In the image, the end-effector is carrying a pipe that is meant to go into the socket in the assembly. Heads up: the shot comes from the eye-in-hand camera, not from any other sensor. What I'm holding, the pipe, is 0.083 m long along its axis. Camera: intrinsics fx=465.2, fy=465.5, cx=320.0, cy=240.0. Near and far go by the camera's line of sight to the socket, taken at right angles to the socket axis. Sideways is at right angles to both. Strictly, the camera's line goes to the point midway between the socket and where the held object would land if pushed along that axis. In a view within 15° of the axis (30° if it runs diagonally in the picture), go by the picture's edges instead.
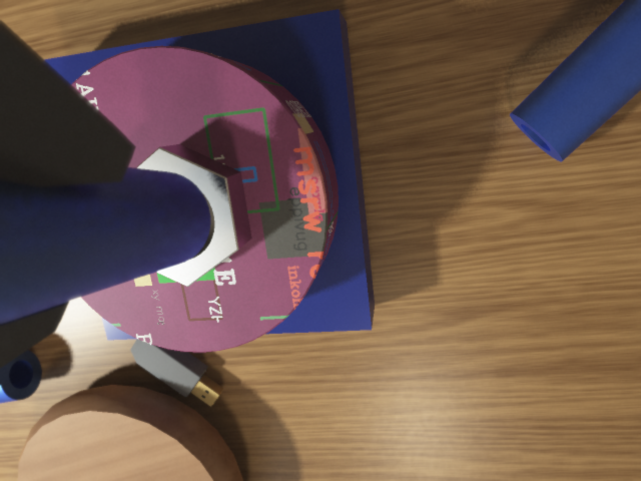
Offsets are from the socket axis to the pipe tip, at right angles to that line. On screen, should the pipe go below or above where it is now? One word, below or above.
below
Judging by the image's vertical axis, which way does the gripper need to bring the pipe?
Down
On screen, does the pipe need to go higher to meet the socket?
No
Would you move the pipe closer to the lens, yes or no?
No
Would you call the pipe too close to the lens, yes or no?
Yes
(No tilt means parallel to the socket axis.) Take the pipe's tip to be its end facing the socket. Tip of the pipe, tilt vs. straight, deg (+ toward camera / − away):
-5.6°
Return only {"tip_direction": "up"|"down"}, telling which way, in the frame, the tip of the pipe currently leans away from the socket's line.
{"tip_direction": "down"}
